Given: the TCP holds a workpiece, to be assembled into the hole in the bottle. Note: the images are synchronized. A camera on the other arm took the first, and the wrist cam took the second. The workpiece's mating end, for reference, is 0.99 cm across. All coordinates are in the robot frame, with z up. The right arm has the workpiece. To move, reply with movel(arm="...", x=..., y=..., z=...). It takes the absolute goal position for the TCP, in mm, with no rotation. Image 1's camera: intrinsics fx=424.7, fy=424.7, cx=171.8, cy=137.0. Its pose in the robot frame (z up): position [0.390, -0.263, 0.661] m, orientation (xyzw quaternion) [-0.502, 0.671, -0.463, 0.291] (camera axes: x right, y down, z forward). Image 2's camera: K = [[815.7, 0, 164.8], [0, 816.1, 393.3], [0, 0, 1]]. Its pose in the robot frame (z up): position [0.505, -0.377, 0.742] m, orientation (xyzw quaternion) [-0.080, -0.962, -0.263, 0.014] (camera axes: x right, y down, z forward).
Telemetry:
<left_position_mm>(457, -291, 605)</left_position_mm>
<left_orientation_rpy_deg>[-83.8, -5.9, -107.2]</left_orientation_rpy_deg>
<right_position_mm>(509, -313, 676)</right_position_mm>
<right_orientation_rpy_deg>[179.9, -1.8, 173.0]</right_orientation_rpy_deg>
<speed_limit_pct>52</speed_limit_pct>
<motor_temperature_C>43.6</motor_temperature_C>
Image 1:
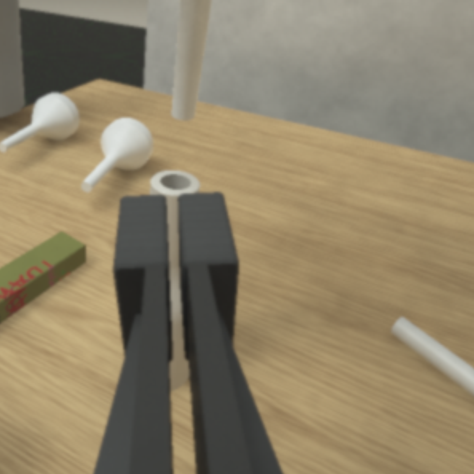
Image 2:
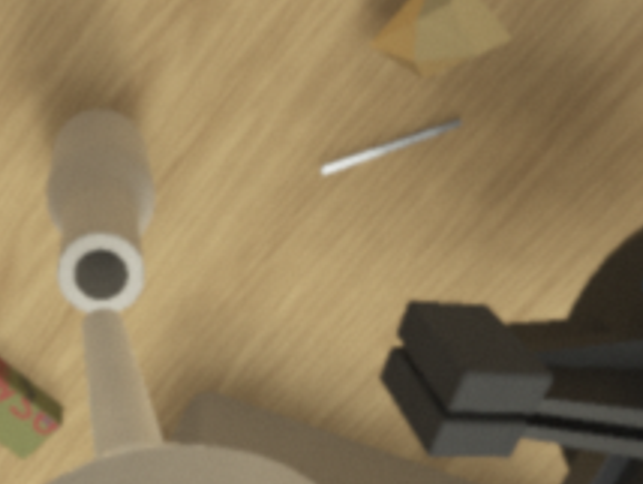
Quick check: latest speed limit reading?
52%

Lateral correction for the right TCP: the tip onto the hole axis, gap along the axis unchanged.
movel(arm="right", x=509, y=-313, z=676)
